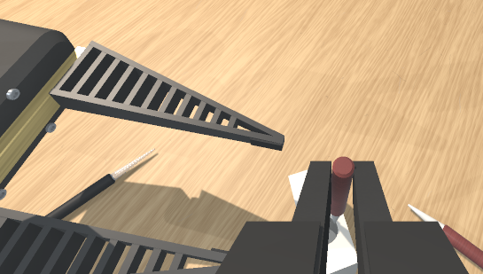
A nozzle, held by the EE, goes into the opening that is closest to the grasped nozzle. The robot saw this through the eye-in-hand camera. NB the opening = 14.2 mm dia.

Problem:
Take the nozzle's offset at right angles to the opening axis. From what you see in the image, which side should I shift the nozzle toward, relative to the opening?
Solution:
The left
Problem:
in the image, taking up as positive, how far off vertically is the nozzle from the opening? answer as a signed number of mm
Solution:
+4.3 mm
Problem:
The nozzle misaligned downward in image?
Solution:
No
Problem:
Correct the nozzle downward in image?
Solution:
Yes
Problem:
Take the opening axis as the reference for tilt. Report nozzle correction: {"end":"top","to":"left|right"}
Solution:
{"end":"top","to":"left"}
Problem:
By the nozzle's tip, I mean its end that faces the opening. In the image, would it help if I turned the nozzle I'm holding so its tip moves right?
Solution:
Yes
